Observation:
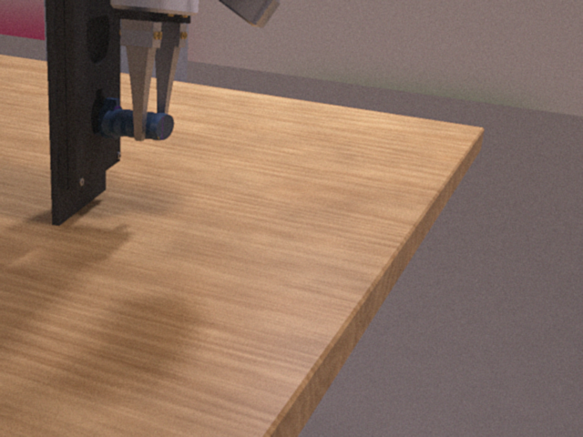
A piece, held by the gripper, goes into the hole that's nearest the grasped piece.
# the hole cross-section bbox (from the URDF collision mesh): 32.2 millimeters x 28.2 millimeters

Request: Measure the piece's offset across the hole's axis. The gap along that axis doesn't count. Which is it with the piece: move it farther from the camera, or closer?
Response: Move it closer to the camera, 5.2 mm.
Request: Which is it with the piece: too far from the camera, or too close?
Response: Too far from the camera, 5.2 mm.
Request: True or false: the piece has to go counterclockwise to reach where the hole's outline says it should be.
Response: True.
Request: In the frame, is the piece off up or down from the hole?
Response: down
